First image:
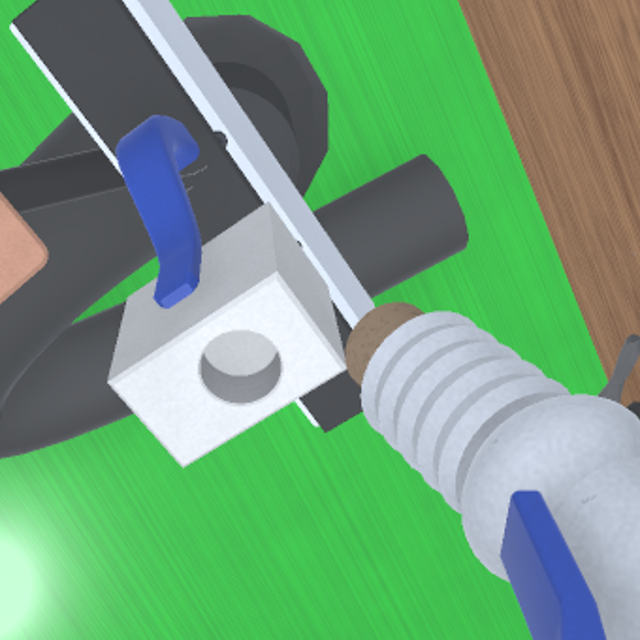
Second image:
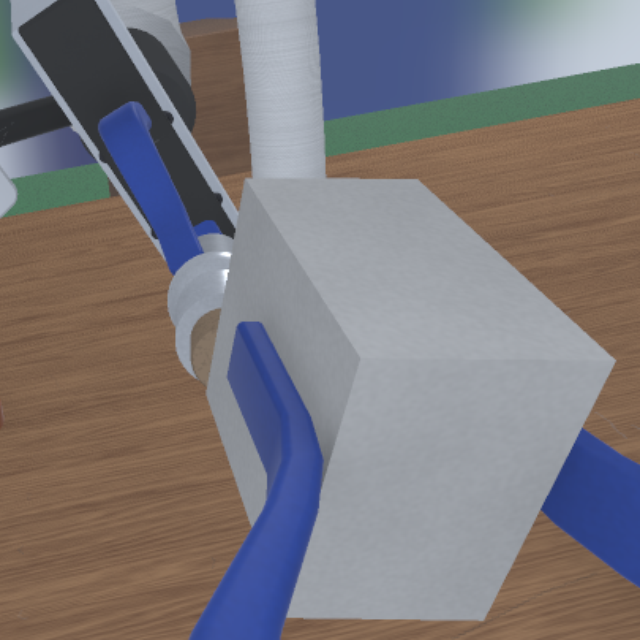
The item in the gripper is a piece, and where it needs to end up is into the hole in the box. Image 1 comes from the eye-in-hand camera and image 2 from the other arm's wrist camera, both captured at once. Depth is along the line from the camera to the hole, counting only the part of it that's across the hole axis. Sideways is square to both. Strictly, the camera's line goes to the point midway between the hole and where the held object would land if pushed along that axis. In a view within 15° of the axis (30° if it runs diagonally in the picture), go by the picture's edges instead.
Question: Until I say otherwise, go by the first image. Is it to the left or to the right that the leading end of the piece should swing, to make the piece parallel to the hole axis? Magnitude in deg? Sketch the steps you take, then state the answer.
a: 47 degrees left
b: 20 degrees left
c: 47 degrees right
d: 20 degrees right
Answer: Leading end at (385, 344)
30 mm back along its center line: (509, 449)
If it were straight, that would be at (422, 456)
The difference has a component of 90.1 px to the right
At about 8.58 px/mm, that's 90.1 / 8.58 = 10.5 mm
Its back end leans asin(10.5 / 30) = 20° that way, so its leading end points to the left
=> d

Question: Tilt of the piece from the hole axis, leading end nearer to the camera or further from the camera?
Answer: Nearer

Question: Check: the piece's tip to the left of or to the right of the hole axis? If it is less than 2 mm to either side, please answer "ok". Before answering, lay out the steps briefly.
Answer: Leading end at (385, 344), hole at (240, 369)
Gap along the axis ≈ 21.1 mm
Pushed straight in, it lands at (367, 288)
Its miss has a component of 137.4 px to the right
Scale that way ≈ 5.96 px/mm
Offset = 137.4 / 5.96 = 23.1 mm
=> Right

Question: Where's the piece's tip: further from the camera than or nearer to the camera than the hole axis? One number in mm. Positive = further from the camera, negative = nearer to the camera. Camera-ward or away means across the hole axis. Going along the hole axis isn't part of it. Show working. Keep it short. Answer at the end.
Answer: The first image: leading end at (385, 344), hole at (240, 369)
The second image: leading end at (229, 360), hole at (296, 309)
Let g be the gap along the axis, d the offset away from the first image's camera, and s the offset to the right in the first image
s ≈ 23.1 mm
In the first image it looks -3.1 mm out along the axis: 0.46 g + 0.88 d - 0.14 s = -3.1
In the second image it looks -3.0 mm out along the axis: 0.63 g - 0.13 d - 0.77 s = -3.0
Solving: g = 21.2 mm, d = -10.9 mm
=> -10.9
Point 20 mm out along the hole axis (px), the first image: (242, 429)
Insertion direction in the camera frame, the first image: [-0.02, -0.50, 0.86]
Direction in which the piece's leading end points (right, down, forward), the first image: [-0.37, -0.48, 0.79]
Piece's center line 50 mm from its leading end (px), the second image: (217, 289)
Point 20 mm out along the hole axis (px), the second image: (257, 240)
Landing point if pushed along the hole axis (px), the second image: (263, 442)

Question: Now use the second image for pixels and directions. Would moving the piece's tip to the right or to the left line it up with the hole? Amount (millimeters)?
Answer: Right, 12.7 mm

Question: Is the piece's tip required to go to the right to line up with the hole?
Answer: Yes
